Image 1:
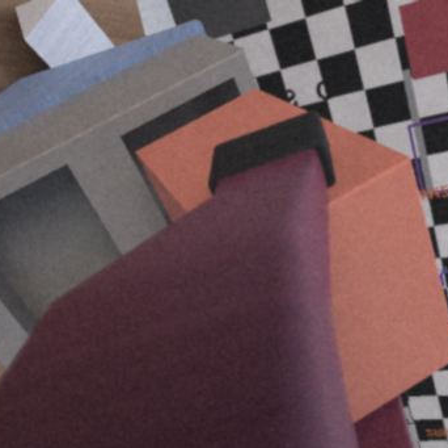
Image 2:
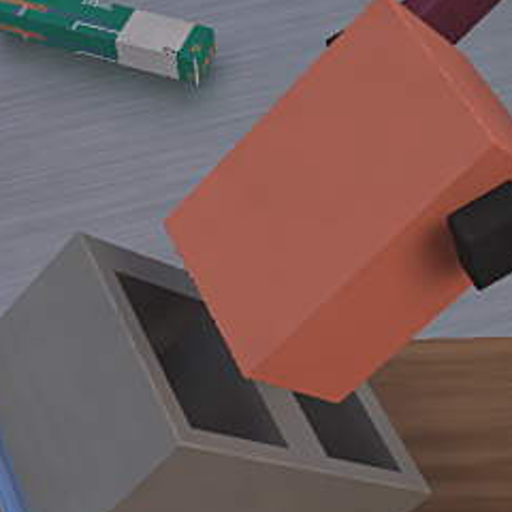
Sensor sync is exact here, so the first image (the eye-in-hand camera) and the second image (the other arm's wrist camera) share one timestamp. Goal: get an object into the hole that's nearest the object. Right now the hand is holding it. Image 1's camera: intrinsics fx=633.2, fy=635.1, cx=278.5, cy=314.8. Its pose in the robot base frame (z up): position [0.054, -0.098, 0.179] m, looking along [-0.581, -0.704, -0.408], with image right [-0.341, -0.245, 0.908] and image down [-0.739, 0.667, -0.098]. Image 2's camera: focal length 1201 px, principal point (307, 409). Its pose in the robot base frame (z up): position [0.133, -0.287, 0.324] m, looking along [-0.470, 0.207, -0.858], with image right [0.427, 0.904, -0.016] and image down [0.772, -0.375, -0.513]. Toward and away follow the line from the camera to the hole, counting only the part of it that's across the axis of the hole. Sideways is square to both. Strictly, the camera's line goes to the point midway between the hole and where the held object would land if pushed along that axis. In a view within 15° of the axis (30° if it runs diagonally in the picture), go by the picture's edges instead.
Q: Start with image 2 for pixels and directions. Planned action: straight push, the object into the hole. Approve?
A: Yes. It's lined up and straight, so slide it straight in.
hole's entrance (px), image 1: (212, 181)
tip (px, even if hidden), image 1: (231, 198)
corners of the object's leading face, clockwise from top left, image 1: (137, 152), (253, 90), (309, 236), (211, 292)
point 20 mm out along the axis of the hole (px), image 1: (236, 202)
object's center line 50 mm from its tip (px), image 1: (312, 271)
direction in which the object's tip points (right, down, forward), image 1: [-0.39, -0.45, 0.80]
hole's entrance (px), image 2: (202, 360)
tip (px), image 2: (250, 314)
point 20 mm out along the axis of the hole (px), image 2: (259, 304)
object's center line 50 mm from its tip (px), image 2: (408, 161)
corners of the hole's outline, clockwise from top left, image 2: (113, 270), (212, 303), (289, 449), (190, 428)
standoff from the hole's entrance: 16.6 mm
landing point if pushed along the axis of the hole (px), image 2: (202, 361)
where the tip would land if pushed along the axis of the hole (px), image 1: (212, 180)
